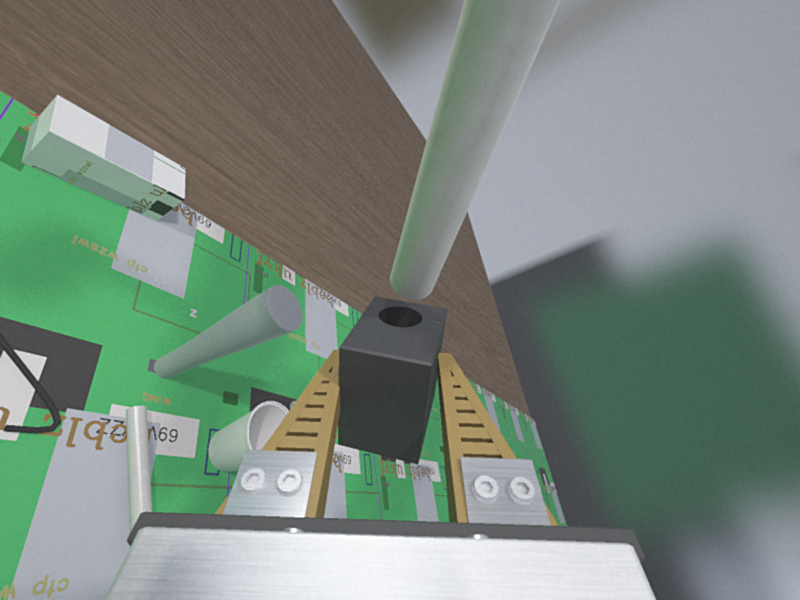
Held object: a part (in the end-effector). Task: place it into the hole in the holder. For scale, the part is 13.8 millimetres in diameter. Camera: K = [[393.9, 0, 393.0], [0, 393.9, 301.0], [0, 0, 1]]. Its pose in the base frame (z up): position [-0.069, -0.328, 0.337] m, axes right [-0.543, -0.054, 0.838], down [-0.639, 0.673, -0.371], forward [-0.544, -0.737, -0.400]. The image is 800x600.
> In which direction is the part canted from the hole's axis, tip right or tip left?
Left

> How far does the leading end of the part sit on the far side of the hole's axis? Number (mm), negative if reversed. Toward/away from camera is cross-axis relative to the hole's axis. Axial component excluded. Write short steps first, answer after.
Tip at [412, 281], hole at [400, 316]
Gap along the axis ≈ 12.3 mm
Pushed straight in, it lands at [408, 316]
Its miss has a component of 0.9 px farther from the camera
Scale that way ≈ 1.45 px/mm
Offset = 0.9 / 1.45 = 0.6 mm
Final answer: 0.6

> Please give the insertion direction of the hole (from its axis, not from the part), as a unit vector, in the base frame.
[-0.77, 0.29, -0.57]

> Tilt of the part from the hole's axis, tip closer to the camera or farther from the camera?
Farther

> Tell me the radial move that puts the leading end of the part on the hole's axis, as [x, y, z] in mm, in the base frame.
[1.7, 0.5, -2.0]

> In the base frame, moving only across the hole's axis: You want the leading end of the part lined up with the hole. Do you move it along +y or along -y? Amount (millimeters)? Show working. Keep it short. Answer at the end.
Move right ≈ -2.6 mm, along [-0.58, 0.03, 0.81]
Move farther from the camera ≈ -0.6 mm, along [-0.25, -0.96, -0.14]
y: -2.6 × 0.03 + -0.6 × -0.96 = 0.5 mm
Final answer: +y, 0.5 mm

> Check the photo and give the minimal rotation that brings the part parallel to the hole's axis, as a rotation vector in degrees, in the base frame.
[20, 7, -23]

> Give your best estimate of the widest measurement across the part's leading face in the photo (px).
44 px

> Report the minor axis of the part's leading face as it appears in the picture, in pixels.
35 px

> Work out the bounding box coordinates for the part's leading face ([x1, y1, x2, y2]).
[390, 263, 433, 299]

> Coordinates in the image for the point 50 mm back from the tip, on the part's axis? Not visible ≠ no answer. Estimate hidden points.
[461, 139]
